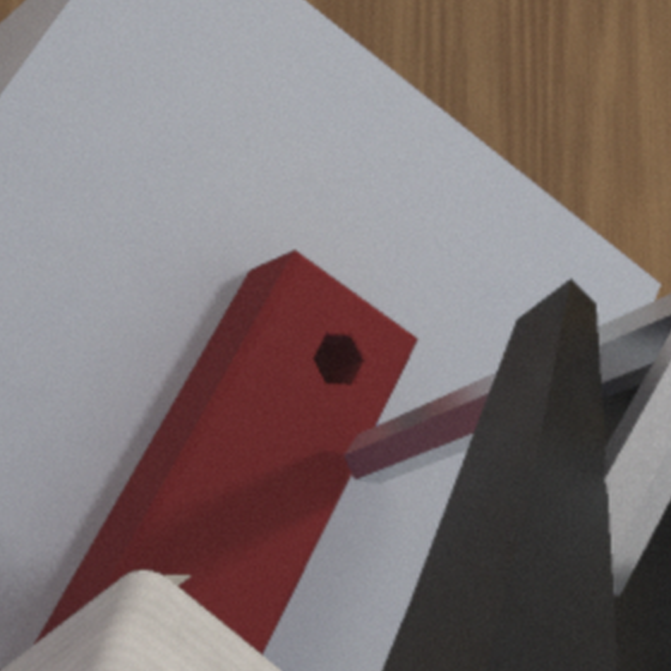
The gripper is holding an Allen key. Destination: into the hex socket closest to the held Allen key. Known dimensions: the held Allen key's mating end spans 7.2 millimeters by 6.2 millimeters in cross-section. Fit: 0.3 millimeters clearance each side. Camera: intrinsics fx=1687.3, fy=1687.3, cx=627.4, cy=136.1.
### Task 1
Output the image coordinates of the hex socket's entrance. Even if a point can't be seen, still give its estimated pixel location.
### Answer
(339, 359)
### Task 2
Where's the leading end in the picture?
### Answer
(367, 459)
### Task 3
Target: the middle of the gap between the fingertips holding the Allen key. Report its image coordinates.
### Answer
(599, 345)
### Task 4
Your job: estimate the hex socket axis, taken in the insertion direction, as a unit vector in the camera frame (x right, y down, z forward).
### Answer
[-0.62, 0.26, 0.74]
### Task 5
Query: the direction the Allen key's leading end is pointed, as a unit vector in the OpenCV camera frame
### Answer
[-0.52, 0.32, 0.79]
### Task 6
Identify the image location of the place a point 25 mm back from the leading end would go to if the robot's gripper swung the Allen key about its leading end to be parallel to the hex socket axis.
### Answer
(470, 435)
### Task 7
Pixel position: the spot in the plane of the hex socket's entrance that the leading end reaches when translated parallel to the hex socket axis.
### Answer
(344, 464)
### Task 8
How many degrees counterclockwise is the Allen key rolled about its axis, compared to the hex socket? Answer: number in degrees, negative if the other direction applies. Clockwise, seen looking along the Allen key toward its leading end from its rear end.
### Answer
-7.0
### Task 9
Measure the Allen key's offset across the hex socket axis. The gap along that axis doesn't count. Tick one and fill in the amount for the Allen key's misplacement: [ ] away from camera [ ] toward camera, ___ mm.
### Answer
Toward camera, 3.3 mm
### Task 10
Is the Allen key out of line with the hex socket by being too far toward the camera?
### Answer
Yes
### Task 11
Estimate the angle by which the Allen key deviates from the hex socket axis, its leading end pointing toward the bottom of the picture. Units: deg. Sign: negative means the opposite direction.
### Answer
4.3
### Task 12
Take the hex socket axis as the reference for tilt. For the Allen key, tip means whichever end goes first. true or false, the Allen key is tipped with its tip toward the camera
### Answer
false
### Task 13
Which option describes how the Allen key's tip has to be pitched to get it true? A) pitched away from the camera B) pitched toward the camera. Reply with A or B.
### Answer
B
